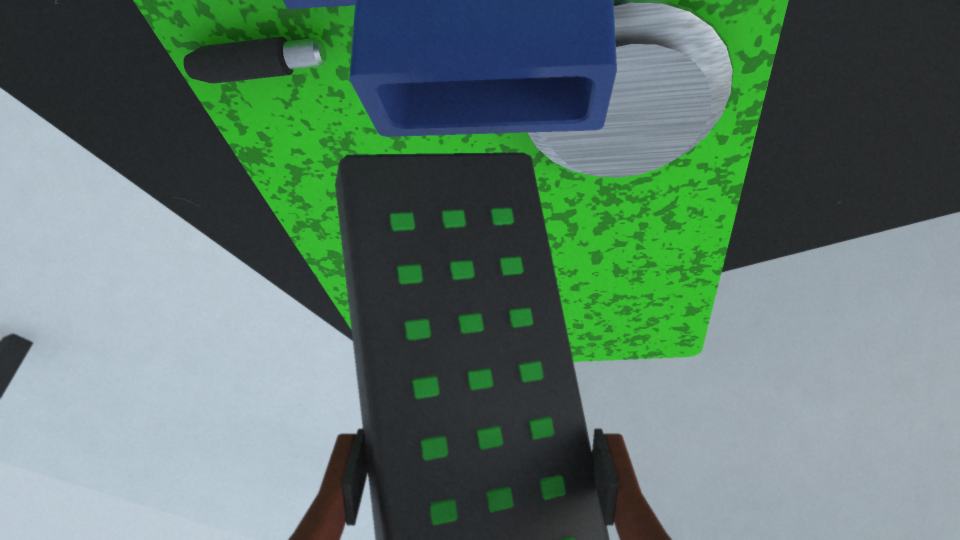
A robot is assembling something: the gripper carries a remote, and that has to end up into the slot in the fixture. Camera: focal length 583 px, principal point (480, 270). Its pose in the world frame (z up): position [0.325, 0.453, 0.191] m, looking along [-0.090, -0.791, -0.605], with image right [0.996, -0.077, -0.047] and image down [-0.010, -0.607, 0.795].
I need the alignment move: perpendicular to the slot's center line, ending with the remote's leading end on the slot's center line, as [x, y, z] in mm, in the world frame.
[13.0, 5.5, 2.3]

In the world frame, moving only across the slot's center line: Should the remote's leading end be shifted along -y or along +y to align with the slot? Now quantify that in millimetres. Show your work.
Move right ≈ 12.1 mm, along [0.99, -0.12, -0.05]
Move to the far side ≈ -7.6 mm, along [-0.14, -0.91, -0.38]
y: 12.1 × -0.12 + -7.6 × -0.91 = 5.5 mm
So: 5.5 mm +y

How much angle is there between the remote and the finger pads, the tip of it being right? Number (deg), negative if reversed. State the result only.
-9

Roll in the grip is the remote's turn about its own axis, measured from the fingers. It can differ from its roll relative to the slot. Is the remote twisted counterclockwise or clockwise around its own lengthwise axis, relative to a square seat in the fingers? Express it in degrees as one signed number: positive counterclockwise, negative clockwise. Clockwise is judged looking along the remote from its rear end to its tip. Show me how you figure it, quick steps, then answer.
Across its tip, its midline runs from (342, 168) to (516, 165)
Square in the fingers, that would run from (344, 180) to (522, 153)
So it's rolled about 18° clockwise
So: -18

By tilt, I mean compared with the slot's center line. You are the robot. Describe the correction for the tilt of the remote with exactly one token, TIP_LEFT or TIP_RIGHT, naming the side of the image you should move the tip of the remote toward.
TIP_RIGHT

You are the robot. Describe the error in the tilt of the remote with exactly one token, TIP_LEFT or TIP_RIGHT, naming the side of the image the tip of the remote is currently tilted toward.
TIP_LEFT

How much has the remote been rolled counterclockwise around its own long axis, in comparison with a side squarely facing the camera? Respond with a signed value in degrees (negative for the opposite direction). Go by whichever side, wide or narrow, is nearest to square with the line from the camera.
-17

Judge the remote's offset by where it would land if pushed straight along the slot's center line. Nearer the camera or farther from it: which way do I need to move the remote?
Nearer the camera.

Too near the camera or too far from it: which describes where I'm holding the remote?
Too far from it.

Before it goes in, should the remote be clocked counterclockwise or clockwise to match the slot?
counterclockwise

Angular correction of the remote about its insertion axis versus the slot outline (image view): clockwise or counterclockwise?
counterclockwise

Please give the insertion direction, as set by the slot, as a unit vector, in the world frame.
[0.00, 0.39, -0.92]
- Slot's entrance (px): (485, 104)
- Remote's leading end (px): (433, 166)
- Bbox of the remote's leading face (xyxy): [339, 152, 526, 181]
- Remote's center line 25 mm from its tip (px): (449, 263)
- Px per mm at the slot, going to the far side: 2.2
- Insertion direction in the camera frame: [0.01, -0.97, 0.25]
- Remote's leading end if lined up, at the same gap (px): (484, 154)
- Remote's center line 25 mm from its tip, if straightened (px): (430, 265)
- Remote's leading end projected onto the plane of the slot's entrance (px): (435, 119)
